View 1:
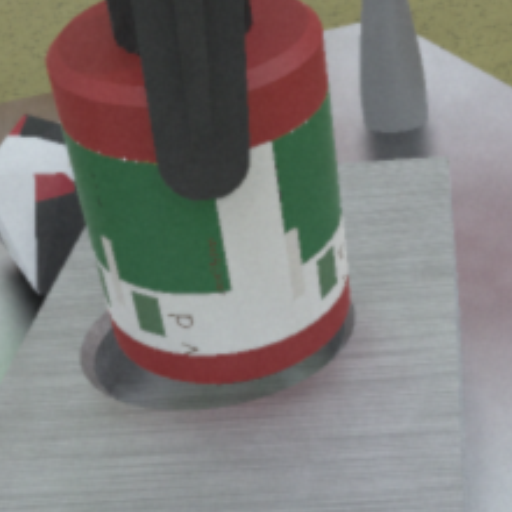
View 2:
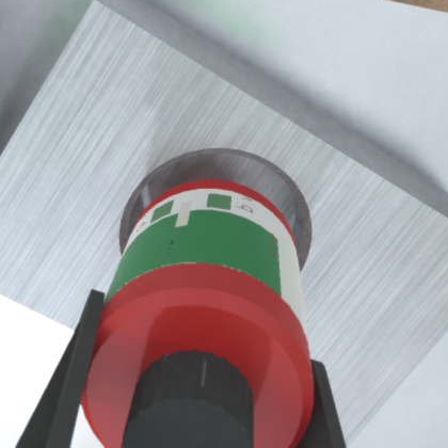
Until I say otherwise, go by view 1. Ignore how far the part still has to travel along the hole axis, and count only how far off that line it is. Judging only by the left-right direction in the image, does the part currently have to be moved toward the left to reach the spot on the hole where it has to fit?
Yes
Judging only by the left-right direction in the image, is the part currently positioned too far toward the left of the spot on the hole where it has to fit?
No
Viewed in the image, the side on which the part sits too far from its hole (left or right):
Right
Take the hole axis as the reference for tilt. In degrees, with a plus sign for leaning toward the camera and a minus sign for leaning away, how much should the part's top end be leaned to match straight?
-7°
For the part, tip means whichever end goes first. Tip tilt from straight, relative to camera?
7° away from the camera.
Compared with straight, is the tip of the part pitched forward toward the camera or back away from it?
The tip is pitched back away from the camera.
